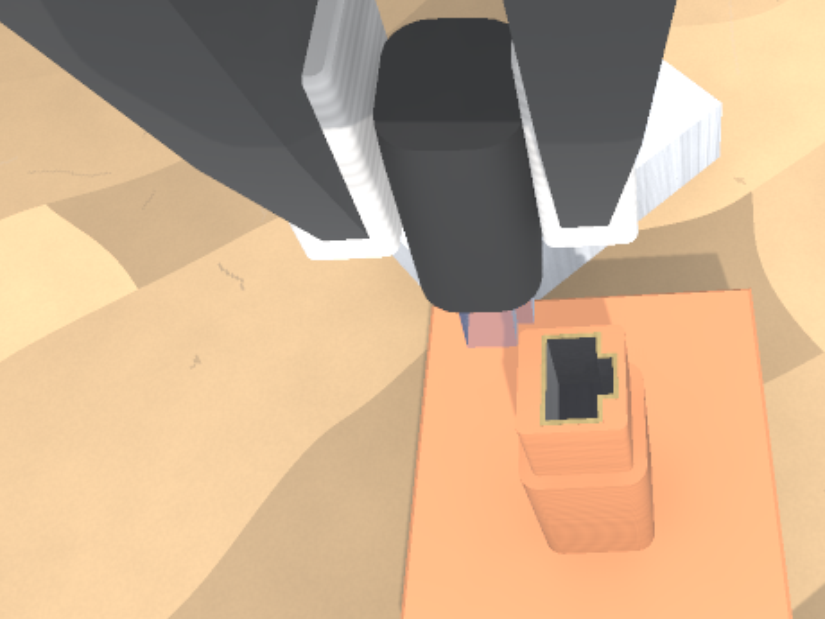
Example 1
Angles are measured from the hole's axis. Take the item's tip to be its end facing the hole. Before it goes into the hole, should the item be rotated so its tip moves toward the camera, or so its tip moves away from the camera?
It should be rotated so its tip moves toward the camera.

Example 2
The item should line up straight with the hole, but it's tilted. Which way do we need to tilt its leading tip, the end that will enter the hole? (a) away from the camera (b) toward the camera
b

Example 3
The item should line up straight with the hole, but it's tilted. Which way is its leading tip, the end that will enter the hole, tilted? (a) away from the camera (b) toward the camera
a

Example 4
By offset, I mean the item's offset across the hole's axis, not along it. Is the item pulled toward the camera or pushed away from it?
pushed

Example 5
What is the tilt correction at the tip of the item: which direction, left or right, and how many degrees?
Right, 4.1°

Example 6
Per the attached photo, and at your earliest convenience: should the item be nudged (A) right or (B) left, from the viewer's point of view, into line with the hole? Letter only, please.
A

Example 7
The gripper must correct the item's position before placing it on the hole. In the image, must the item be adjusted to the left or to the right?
To the right

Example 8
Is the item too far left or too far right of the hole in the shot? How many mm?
Left, 7 mm
